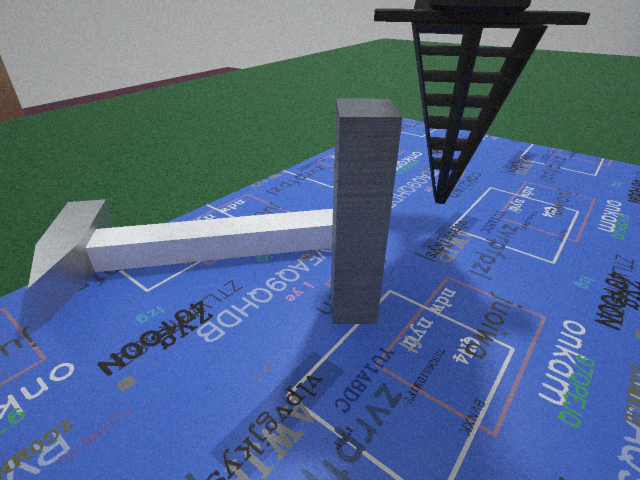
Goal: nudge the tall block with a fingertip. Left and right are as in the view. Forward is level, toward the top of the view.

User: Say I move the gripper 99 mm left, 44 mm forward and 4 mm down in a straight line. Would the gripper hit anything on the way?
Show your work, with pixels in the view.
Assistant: Path of the gripper's tip: (438, 199) to (309, 179)
Height above the table: 29 mm to 25 mm
Nothing is in the way.
Answer: No.
